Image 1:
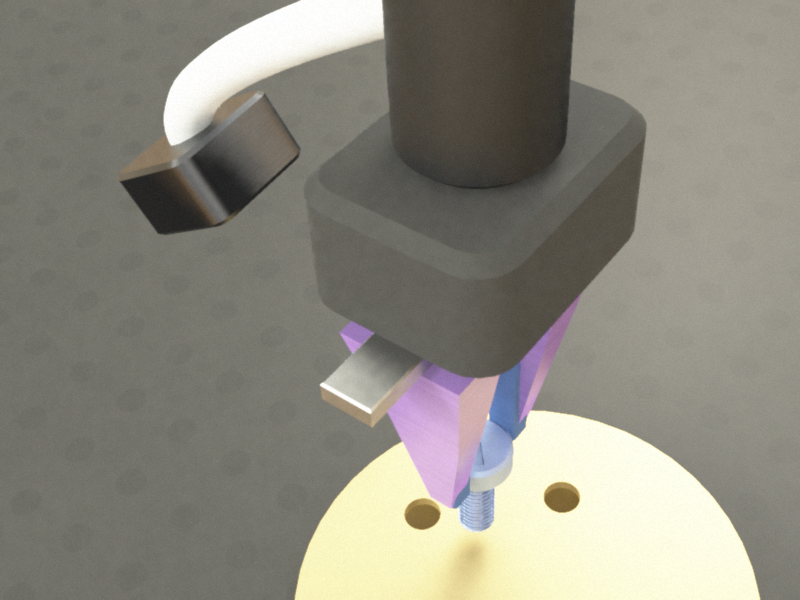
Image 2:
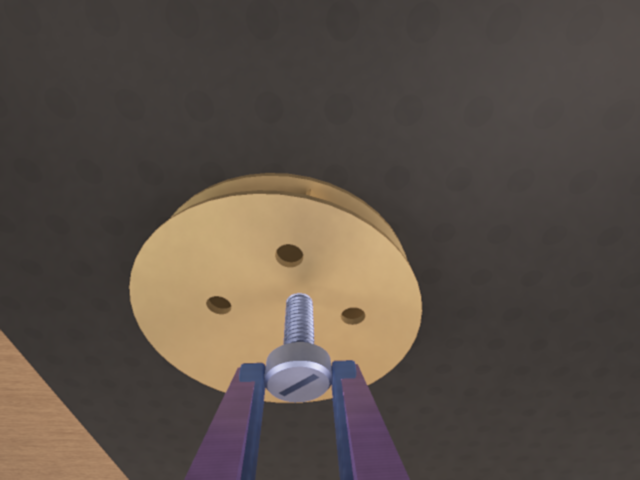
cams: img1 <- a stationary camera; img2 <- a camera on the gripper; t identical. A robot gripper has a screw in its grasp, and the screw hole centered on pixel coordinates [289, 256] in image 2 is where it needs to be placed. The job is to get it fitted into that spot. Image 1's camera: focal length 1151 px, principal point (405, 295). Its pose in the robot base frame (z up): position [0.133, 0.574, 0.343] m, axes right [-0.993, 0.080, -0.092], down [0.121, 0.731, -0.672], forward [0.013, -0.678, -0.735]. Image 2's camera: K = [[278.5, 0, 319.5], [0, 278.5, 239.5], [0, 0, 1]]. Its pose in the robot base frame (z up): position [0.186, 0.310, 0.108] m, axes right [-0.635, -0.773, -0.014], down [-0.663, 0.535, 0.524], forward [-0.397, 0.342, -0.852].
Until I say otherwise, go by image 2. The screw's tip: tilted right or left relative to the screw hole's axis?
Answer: Left
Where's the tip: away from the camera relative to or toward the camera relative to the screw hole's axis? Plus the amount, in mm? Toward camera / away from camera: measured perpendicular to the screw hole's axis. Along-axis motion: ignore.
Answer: 18.4 mm away
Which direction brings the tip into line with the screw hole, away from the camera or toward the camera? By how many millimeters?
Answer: 18.4 mm toward
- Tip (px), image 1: (476, 517)
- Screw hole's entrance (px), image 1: (422, 513)
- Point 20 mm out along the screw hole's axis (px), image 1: (417, 480)
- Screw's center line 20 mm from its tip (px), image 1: (476, 480)
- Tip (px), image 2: (299, 302)
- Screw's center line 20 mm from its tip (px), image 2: (299, 339)
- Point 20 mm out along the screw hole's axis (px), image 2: (283, 286)
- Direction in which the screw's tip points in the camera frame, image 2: [-0.06, -0.53, 0.85]
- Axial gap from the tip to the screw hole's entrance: 8.1 mm
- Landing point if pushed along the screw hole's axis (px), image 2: (300, 289)
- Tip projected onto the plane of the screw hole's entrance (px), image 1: (477, 530)
